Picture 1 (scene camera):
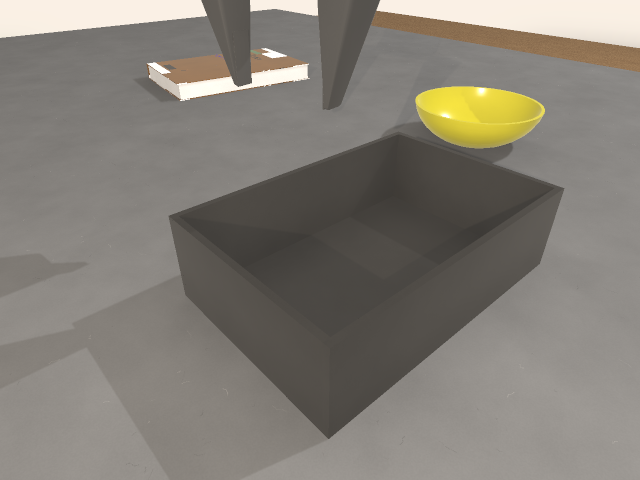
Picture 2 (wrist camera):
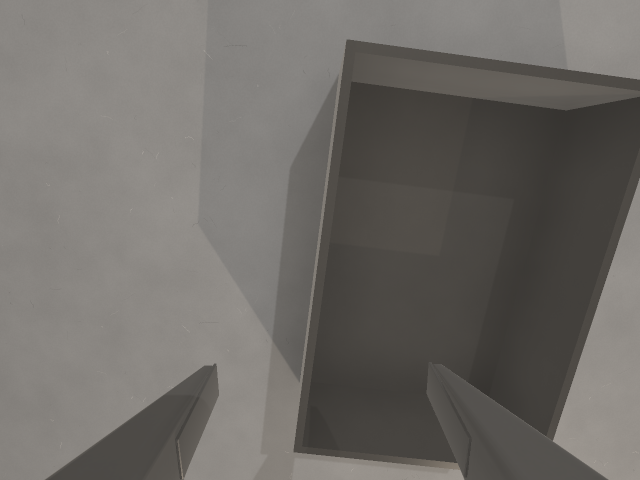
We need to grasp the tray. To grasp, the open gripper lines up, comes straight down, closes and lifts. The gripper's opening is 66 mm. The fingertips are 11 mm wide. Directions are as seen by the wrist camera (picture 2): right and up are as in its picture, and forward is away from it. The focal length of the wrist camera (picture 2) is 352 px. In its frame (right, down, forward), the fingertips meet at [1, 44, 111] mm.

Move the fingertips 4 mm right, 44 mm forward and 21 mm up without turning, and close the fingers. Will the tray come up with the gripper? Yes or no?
No
